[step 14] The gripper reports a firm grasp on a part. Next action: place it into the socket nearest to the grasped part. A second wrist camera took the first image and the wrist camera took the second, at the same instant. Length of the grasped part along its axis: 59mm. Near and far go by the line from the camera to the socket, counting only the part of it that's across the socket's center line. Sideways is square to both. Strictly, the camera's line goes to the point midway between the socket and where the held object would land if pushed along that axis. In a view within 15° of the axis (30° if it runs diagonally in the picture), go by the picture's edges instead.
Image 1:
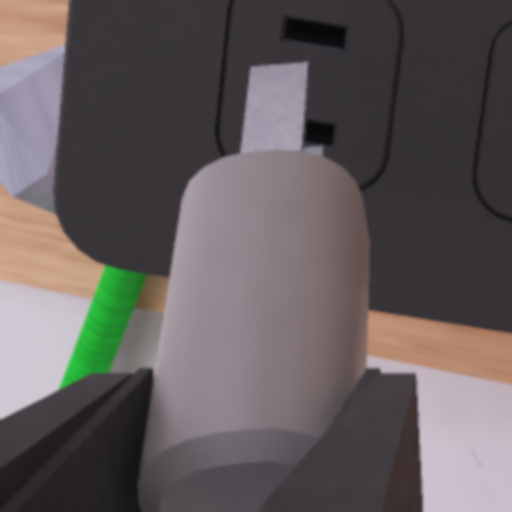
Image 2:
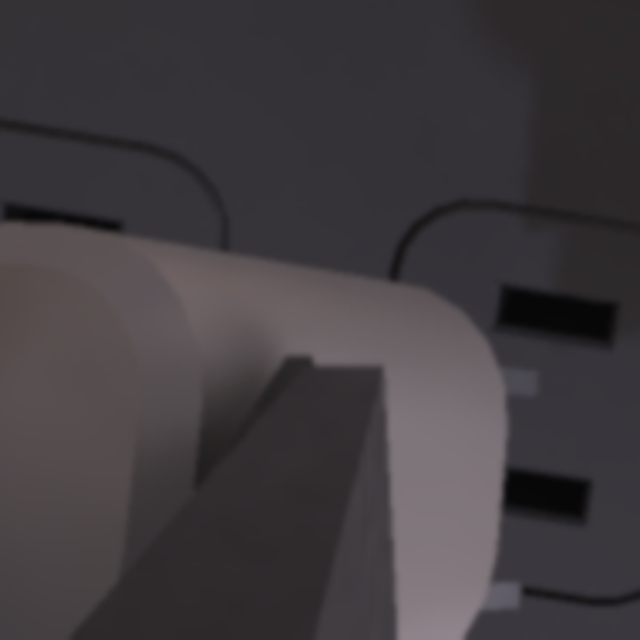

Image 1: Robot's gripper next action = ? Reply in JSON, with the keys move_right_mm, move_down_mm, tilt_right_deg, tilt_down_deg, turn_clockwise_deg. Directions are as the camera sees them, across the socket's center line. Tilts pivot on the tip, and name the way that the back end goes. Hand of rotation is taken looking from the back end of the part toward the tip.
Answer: {"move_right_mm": -1.3, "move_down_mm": -0.3, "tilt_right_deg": -11, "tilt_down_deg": -25, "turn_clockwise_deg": 10}
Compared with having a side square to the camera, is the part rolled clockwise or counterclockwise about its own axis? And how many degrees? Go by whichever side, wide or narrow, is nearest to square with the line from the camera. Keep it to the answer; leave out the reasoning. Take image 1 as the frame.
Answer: 12 degrees counterclockwise
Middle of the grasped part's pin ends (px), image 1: [288, 110]
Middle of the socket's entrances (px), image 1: [308, 83]
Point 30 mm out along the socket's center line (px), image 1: [227, 147]
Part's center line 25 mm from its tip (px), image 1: [275, 260]
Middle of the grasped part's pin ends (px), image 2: [482, 486]
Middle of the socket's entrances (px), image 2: [540, 405]
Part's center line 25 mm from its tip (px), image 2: [310, 481]
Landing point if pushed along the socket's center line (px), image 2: [520, 402]
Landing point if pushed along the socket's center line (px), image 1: [319, 85]
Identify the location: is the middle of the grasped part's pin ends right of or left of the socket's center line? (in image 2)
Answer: Left
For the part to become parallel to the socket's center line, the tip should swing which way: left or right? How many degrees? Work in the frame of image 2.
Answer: 20 degrees left
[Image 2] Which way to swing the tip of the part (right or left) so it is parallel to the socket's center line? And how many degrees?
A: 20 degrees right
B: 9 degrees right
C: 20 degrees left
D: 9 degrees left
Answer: C
